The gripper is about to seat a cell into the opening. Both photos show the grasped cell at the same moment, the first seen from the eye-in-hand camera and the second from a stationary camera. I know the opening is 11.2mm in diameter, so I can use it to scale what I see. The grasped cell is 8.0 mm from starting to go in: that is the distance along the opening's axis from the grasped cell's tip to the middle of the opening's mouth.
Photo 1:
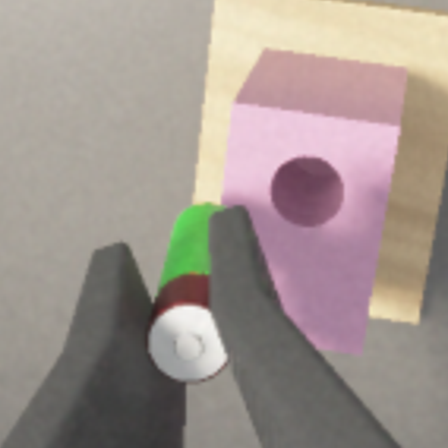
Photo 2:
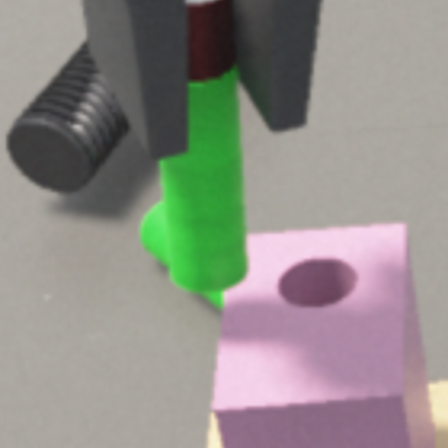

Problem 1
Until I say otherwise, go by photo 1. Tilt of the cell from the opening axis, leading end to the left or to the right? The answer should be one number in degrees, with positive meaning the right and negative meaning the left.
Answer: -4.8
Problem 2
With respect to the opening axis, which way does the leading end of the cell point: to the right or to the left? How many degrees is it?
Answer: left, 4.8°
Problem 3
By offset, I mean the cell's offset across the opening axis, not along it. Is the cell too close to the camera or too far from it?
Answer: Too far
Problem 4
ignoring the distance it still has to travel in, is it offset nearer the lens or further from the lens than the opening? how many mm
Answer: further from the lens, 9 mm
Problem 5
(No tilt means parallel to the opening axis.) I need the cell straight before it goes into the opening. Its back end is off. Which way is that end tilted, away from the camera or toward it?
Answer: Toward the camera.
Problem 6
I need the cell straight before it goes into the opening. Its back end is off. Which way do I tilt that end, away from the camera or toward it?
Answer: Away from the camera.
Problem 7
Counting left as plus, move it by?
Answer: -11 mm
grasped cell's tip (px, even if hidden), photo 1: (208, 236)
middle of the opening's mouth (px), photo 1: (307, 191)
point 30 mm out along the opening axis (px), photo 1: (285, 261)
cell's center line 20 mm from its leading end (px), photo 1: (200, 279)
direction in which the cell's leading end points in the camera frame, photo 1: [0.05, -0.37, 0.93]
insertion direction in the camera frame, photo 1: [0.16, -0.41, 0.90]
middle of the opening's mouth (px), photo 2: (317, 282)
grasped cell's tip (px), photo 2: (210, 273)
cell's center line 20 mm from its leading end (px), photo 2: (200, 147)
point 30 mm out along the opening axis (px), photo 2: (286, 104)
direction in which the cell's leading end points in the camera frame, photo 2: [-0.08, 0.79, 0.61]
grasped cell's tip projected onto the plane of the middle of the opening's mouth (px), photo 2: (219, 318)
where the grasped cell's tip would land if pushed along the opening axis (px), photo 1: (216, 218)
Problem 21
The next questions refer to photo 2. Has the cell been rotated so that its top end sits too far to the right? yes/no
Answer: yes
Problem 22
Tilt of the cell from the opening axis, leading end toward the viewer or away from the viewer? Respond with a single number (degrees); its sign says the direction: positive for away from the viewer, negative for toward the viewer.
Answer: -2.3
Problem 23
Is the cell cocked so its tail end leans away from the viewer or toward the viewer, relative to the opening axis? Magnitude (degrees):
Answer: away, 2.3°
